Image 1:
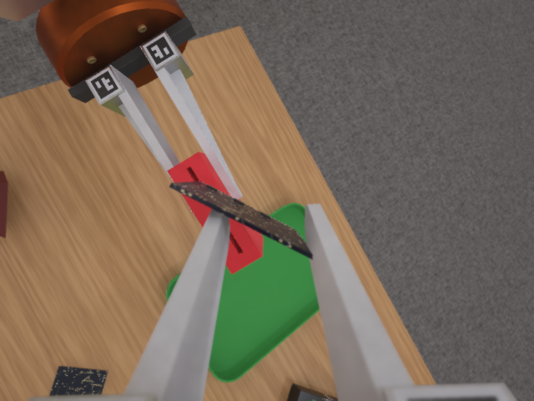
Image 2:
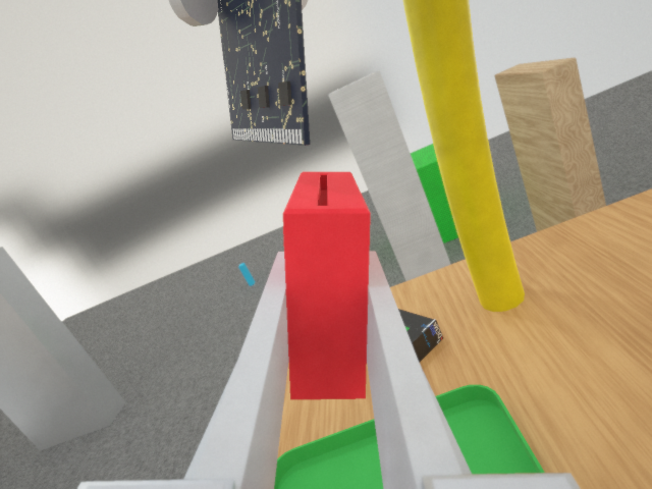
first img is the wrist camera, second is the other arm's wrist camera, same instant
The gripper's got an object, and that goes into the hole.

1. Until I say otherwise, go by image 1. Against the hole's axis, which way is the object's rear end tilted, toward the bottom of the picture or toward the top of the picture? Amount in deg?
Up, 1°
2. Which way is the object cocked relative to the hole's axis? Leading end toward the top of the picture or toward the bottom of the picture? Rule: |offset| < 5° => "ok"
ok
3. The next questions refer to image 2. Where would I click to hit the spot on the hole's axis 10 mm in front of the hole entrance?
x=322, y=152
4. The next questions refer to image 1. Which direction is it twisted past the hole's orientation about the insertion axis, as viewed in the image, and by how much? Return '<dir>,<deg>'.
counterclockwise,32
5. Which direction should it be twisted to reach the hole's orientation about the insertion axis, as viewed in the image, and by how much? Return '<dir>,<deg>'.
clockwise,32
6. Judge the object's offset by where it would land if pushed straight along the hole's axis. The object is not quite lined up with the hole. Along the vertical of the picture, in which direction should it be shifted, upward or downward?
Downward
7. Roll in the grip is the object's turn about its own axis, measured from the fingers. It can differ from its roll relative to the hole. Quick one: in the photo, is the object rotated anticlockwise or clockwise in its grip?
It's rotated clockwise in its grip.
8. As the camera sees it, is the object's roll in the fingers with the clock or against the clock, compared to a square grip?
with the clock
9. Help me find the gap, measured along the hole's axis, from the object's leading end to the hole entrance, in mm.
13 mm
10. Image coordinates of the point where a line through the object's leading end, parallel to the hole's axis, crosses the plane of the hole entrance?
x=249, y=204
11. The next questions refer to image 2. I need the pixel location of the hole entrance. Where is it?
x=323, y=186
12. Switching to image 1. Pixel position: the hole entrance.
x=215, y=211
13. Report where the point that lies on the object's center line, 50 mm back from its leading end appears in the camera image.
x=245, y=219
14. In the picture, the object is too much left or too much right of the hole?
Too much right
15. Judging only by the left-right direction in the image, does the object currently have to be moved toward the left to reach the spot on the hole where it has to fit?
Yes
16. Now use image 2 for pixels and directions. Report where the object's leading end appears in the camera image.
x=264, y=142
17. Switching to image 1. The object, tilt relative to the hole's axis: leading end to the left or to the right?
Left
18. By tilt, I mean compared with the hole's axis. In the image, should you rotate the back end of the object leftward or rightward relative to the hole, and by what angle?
Leftward, 2°
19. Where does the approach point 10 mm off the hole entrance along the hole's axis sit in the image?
x=212, y=213
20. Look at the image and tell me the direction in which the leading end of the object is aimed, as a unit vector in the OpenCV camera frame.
[-0.06, -0.07, 1.00]
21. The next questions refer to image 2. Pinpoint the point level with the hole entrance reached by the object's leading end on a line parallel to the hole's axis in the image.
x=266, y=183
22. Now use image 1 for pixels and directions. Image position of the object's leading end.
x=248, y=206
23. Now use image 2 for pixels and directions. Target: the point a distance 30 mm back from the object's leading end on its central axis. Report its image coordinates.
x=254, y=34
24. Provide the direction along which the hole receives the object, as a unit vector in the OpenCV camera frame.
[0.00, 0.95, 0.30]
